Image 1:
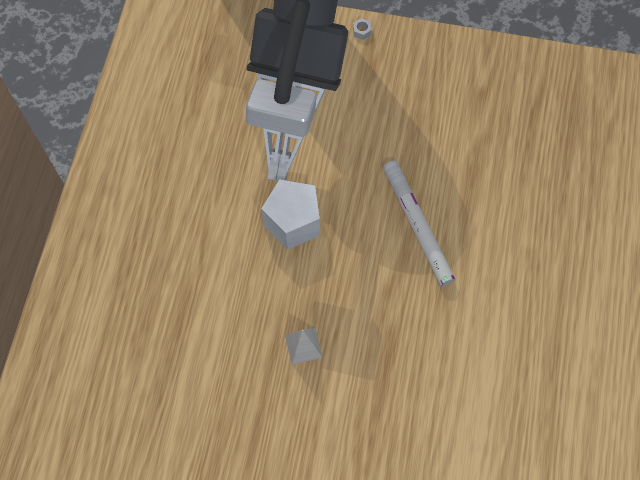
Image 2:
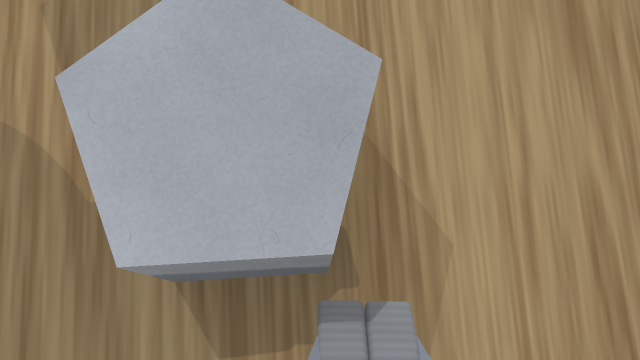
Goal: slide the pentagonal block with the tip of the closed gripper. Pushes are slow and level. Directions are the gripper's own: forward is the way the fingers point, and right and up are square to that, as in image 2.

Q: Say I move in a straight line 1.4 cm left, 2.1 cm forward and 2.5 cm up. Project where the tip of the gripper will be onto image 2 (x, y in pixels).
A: (296, 163)

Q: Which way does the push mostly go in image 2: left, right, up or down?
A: up

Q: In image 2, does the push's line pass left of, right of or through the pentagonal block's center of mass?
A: Right of it

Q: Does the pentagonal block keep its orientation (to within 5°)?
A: No.
